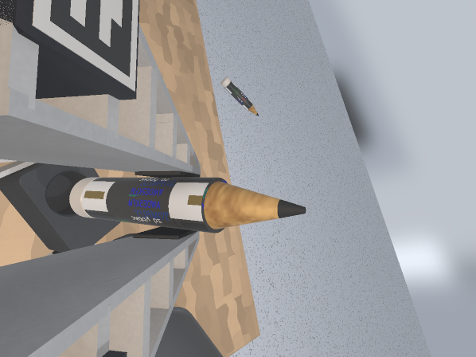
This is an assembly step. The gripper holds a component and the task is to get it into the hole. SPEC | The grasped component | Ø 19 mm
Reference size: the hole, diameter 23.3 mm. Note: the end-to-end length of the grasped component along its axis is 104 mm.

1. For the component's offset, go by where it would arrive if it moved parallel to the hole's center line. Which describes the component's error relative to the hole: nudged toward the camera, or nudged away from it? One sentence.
It's nudged toward the camera.
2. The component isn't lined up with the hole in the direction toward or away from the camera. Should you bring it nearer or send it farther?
Farther
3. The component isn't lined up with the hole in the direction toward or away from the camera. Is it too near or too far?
Too near
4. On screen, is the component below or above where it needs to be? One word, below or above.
below
